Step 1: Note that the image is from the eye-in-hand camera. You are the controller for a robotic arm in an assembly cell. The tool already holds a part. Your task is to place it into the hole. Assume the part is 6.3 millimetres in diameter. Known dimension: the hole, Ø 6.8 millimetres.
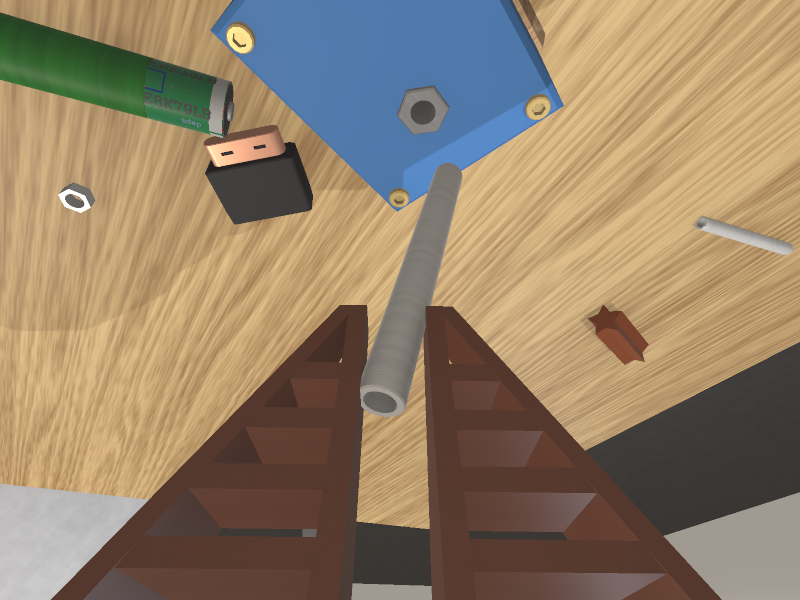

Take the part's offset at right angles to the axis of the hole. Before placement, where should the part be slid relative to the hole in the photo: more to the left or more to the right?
It should be slid more to the left.
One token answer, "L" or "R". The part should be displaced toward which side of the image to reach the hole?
L
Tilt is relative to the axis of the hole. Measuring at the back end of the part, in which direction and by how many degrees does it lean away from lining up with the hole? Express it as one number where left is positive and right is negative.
+11°
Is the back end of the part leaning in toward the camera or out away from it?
toward
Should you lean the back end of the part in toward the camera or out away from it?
away
